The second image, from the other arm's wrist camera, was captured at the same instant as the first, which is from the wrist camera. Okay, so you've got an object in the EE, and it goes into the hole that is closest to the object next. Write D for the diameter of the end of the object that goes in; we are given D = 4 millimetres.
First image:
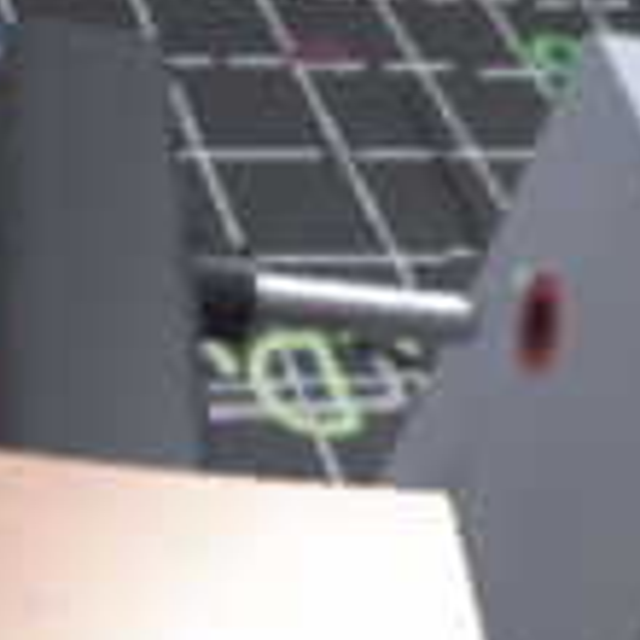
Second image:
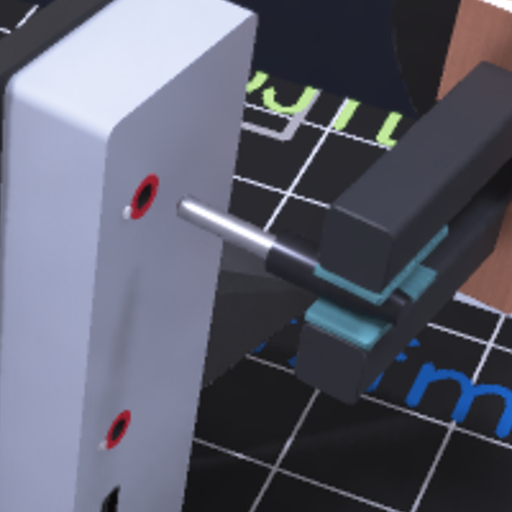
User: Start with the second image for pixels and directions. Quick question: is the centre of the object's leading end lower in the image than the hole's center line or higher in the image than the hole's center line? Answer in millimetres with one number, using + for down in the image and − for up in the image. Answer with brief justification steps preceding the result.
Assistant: Tip at (181, 204), hole at (144, 196)
Gap along the axis ≈ 6.2 mm
Pushed straight in, it lands at (149, 189)
Its miss has a component of 8.9 px up in the image
Scale that way ≈ 6.3 px/mm
Offset = 8.9 / 6.3 = 1.4 mm
Answer: -1.4
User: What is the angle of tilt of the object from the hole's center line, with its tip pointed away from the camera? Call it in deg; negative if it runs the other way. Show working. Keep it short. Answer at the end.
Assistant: If it were straight, the object would be seen about 68° from end-on
It's seen about 68° from end-on
Its back end leans 68 - 68 = 0°
Answer: 0
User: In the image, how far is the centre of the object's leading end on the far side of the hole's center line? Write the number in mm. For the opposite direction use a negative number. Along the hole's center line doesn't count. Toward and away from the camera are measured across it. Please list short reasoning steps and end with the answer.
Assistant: The second image: tip at (181, 204), hole at (144, 196)
The first image: tip at (473, 322), hole at (539, 324)
Let g be the gap along the axis, d the offset away from the second image's camera, and s the offset downward in the second image
s ≈ -1.4 mm
In the second image it looks 5.8 mm out along the axis: 0.92 g + 0.4 d = 5.8
In the first image it looks 0.3 mm across the axis (down is positive): 0.99 d + 0.11 s = 0.3
Solving: g = 6.1 mm, d = 0.5 mm
Answer: 0.5
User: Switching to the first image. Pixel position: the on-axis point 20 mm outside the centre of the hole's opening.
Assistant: (293, 298)
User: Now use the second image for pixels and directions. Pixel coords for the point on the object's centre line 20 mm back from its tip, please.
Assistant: (288, 256)
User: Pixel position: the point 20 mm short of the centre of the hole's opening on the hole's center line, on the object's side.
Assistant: (249, 247)
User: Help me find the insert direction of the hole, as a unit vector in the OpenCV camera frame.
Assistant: [-0.80, -0.46, 0.38]
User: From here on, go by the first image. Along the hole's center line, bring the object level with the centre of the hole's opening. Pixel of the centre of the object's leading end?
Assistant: (546, 328)
